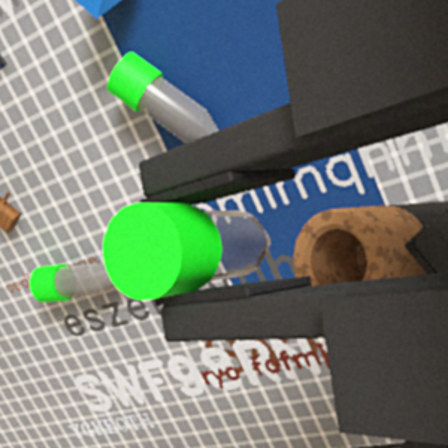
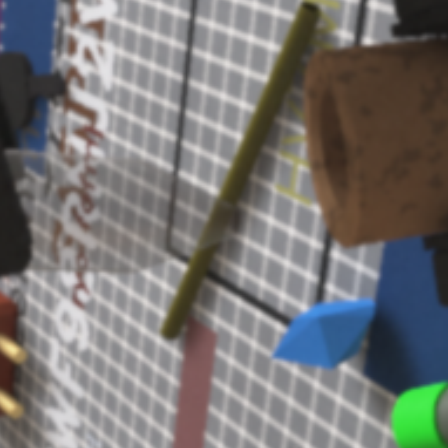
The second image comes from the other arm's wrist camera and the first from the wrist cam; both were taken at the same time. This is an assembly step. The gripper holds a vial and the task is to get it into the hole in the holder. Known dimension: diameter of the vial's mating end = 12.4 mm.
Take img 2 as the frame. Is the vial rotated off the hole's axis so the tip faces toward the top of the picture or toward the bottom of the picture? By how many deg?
12 degrees down
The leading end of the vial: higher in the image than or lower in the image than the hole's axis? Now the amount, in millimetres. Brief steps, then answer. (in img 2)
Tip at [236, 221], hole at [327, 150]
Gap along the axis ≈ 9.2 mm
Pushed straight in, it lands at [315, 209]
Its miss has a component of 56.5 px toward the bottom of the picture
Scale that way ≈ 9.04 px/mm
Offset = 56.5 / 9.04 = 6.3 mm
=> 6.3 mm lower
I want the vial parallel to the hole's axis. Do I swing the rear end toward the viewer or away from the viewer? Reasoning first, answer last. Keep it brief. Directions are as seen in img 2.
If it were straight, the vial would be seen about 81° from end-on
It's seen about 76° from end-on
Its rear end leans 81 - 76 = 5° toward the viewer, so its tip points away from the viewer
=> away
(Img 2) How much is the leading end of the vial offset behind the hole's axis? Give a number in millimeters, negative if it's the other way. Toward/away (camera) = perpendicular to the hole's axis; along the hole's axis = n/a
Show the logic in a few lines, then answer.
Img 2: tip at [236, 221], hole at [327, 150]
Img 1: tip at [263, 241], hole at [335, 262]
Let g be the gap along the axis, d the offset away from img 2's camera, and s the offset downward in img 2
s ≈ 6.3 mm
In img 2 it looks 11.2 mm out along the axis: 0.97 g + 0.23 d - 0.01 s = 11.2
In img 1 it looks -6.6 mm across the axis (down is positive): -0.91 d + 0.42 s = -6.6
Solving: g = 9.2 mm, d = 10.2 mm
=> 10.2
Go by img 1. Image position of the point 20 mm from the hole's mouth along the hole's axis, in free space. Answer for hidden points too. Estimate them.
[272, 272]
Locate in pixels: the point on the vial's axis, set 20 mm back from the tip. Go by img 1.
[213, 245]
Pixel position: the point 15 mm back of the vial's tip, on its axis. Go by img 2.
[99, 214]
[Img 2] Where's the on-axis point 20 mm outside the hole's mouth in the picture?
[136, 176]
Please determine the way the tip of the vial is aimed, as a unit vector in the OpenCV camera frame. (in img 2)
[0.92, 0.06, 0.40]
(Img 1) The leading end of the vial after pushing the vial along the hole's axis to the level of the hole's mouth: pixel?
[291, 238]
